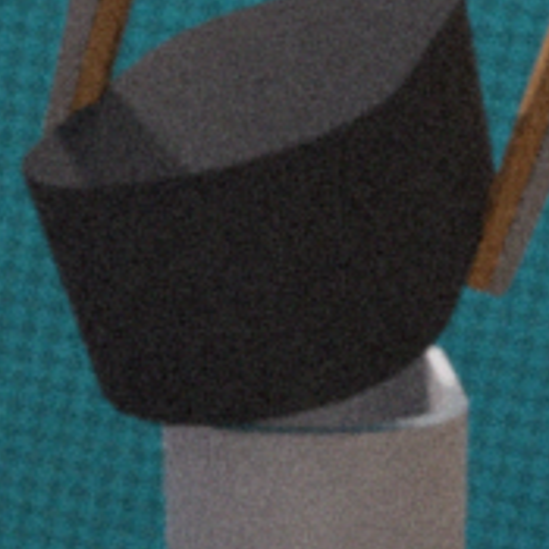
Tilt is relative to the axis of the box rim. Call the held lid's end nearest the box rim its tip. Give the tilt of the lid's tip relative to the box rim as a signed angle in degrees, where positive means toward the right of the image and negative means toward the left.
+13°
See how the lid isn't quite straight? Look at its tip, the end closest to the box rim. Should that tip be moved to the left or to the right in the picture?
Left
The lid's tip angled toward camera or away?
away
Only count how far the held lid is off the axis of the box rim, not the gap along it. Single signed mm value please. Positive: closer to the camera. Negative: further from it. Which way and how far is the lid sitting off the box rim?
4.5
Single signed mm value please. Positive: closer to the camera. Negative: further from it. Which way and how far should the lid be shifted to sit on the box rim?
-4.5
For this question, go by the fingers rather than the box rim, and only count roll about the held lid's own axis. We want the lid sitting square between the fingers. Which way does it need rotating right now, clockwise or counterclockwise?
It needs rotating counterclockwise, by 11°.
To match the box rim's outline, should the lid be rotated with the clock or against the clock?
against
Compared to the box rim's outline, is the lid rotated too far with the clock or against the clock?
with
